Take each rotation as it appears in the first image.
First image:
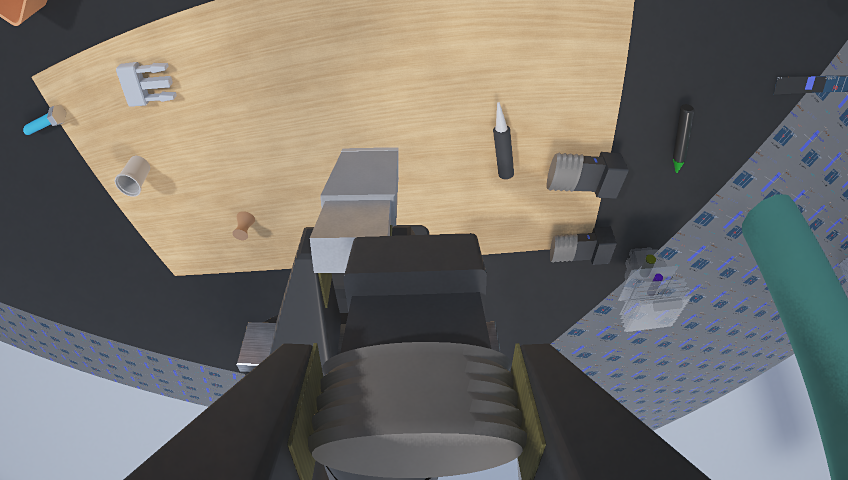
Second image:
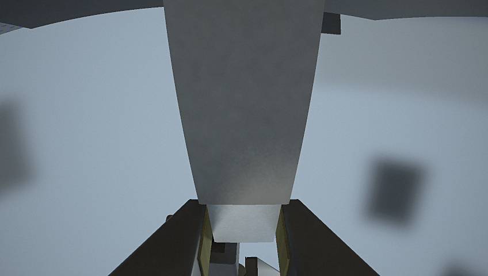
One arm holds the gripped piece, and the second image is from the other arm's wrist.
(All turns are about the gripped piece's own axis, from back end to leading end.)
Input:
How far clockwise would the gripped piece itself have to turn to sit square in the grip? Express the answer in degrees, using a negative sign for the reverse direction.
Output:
2
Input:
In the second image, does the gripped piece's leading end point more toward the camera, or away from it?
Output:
toward
